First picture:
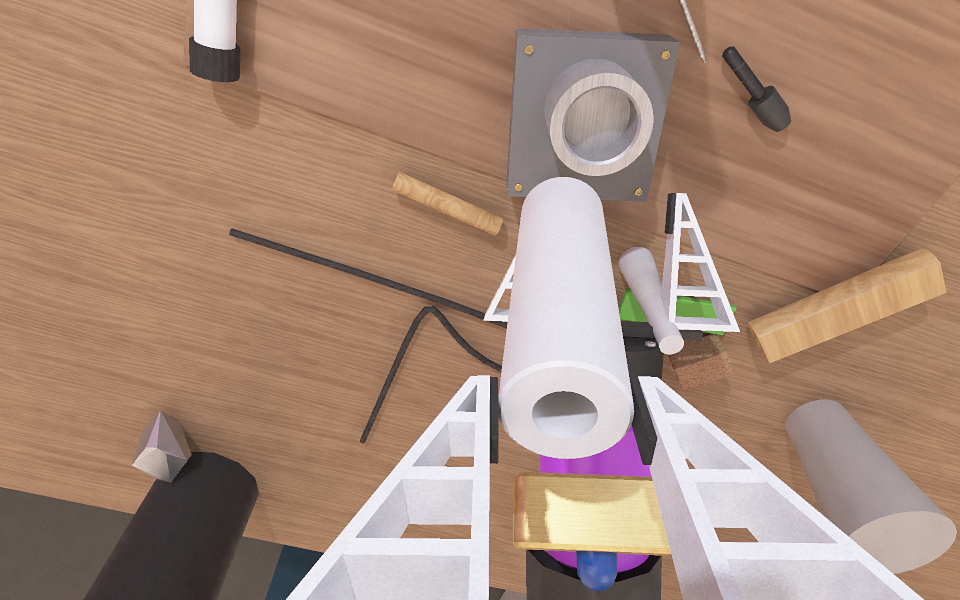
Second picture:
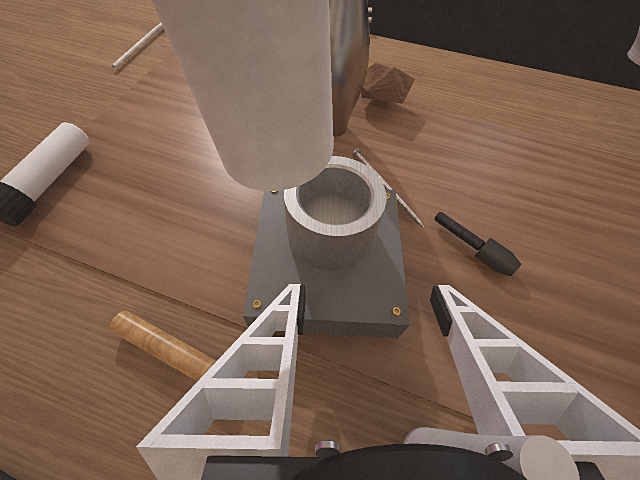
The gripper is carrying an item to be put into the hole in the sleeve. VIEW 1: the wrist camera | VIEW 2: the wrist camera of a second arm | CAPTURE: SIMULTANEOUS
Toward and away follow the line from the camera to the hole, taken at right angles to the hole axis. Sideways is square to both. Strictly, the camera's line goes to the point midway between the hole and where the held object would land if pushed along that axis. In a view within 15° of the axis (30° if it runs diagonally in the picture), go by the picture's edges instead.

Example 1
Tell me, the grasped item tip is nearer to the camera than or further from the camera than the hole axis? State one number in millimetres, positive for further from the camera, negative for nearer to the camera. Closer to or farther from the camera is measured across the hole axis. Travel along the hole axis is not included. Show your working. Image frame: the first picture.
The first picture: tip at (561, 215), hole at (601, 127)
The second picture: tip at (277, 147), hole at (335, 192)
Let g be the gap along the axis, d the offset away from the first picture's camera, and s the offset to the right in the first picture
s ≈ -26.7 mm
In the first picture it looks 20.6 mm out along the axis: 0.33 g + 0.93 d + 0.15 s = 20.6
In the second picture it looks 10.5 mm out along the axis: 0.65 g - 0.66 d + 0.39 s = 10.5
Solving: g = 43.4 mm, d = 11.1 mm
=> +11.1
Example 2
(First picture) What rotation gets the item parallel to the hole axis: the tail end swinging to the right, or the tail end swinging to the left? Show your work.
Tip at (561, 215)
50 mm back along its center line: (562, 284)
If it were straight, that would be at (578, 283)
The difference has a component of 14.7 px to the left
At about 3.26 px/mm, that's 14.7 / 3.26 = 4.5 mm
Its tail end leans asin(4.5 / 50) = 5° that way, so its tip points to the right
=> Right
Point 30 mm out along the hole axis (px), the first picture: (613, 149)
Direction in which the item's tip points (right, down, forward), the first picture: [0.11, -0.55, 0.82]
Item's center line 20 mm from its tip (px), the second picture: (262, 80)
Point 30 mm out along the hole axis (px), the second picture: (341, 136)
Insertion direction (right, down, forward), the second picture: [-0.04, 0.53, 0.85]
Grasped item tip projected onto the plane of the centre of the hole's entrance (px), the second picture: (285, 233)
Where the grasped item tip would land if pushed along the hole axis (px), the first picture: (551, 174)
